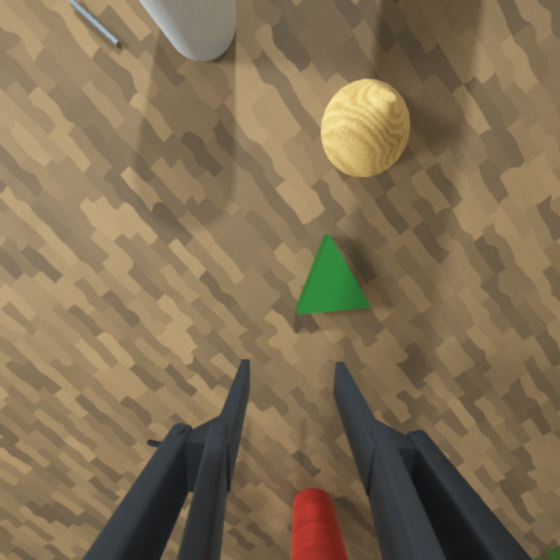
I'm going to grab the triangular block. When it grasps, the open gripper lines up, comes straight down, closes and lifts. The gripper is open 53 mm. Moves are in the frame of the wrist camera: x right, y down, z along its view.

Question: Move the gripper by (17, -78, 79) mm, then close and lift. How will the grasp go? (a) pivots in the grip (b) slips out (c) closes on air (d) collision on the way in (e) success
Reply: d
